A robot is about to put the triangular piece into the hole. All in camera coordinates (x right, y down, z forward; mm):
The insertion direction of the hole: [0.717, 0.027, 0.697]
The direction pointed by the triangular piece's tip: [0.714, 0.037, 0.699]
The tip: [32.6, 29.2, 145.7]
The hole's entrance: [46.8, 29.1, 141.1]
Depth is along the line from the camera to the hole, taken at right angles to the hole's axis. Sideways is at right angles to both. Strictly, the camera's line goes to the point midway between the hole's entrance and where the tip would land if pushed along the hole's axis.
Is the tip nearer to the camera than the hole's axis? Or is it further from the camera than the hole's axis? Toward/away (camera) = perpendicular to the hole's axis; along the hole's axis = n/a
Further
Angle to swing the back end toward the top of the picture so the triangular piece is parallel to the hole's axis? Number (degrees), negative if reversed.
-1
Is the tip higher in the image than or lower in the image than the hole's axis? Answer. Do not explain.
Higher
